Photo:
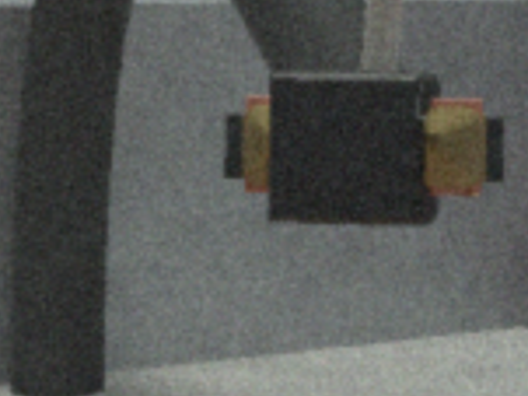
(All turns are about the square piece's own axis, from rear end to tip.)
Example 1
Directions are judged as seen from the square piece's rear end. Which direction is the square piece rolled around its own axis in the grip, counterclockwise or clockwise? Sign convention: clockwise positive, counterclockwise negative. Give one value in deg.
0
